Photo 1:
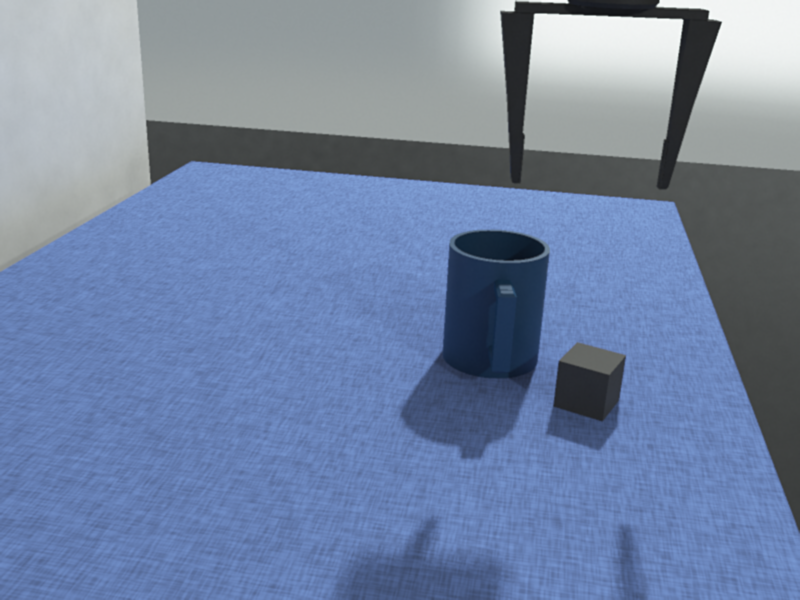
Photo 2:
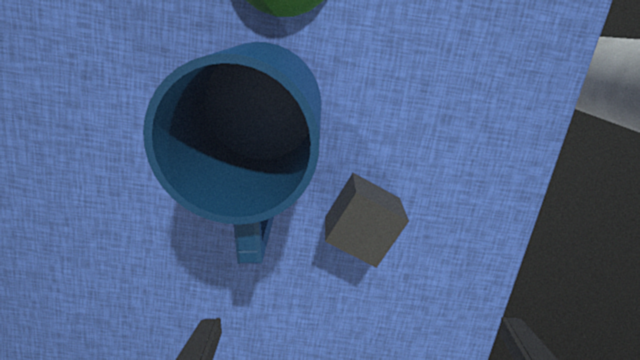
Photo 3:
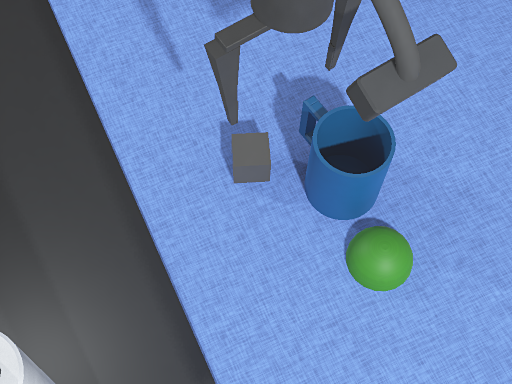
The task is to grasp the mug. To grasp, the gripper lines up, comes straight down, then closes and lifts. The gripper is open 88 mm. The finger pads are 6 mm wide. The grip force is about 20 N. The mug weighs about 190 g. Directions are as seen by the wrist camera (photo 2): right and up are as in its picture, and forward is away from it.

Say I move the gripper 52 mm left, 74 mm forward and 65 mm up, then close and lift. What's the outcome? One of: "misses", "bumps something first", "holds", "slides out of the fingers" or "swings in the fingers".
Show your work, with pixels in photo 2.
Open fingertips: (147, 141) and (329, 140)
Their height above the table: 55 mm
Way in: clear.
The fingers overlap it by 33 mm from their tips.
Width at the pads: 70 mm
Once gripped, the pads press on it head-on.
Weight: about 190 g
Center of mass: (251, 130), 2 mm horizontally from the middle of where it's gripped
The pads can hold that.
Answer: holds
